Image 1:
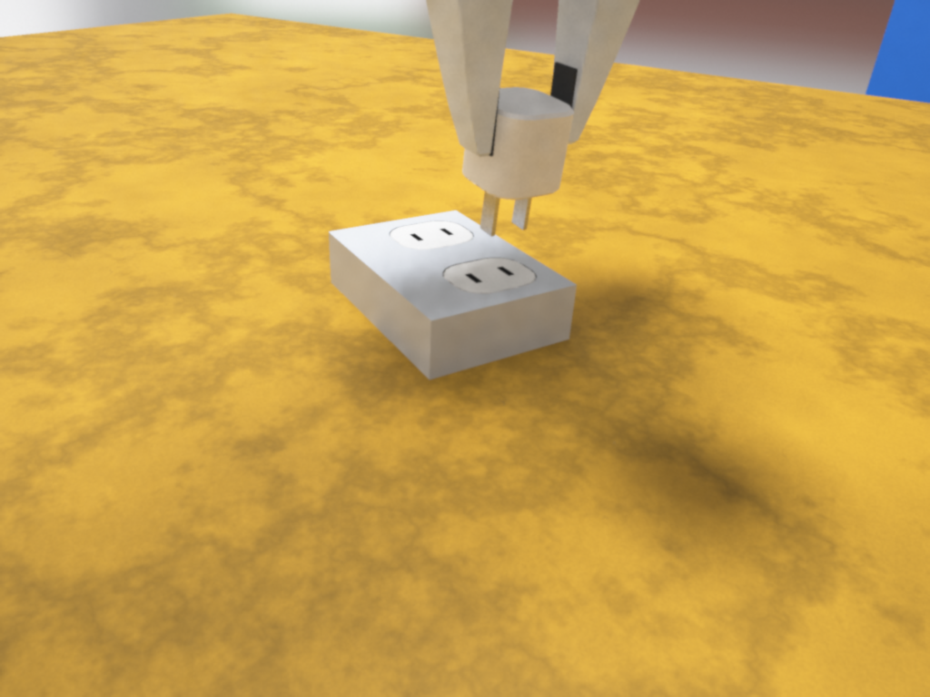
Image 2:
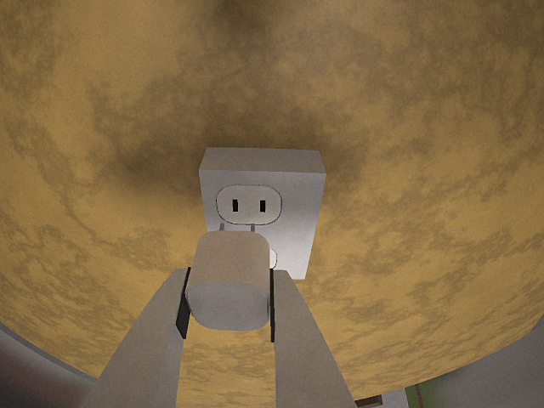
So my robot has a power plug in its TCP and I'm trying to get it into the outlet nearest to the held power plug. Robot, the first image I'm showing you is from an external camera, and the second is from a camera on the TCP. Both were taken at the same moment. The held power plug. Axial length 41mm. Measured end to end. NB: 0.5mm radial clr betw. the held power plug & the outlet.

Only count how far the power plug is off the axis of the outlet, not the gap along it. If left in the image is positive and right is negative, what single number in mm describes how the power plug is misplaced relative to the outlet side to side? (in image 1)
-3.3 mm

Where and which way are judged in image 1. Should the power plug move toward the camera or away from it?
toward

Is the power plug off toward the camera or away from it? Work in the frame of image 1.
away

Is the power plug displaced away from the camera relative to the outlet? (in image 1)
Yes

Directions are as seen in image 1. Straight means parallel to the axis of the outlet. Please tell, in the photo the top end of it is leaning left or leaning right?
right

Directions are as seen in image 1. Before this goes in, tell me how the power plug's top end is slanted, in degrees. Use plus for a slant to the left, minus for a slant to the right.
-4°

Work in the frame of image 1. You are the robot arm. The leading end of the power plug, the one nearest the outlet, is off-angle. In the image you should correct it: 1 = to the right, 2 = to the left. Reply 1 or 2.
1

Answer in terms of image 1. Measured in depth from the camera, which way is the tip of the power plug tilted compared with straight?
Away from the camera

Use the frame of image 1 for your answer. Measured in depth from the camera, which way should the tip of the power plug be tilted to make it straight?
Toward the camera
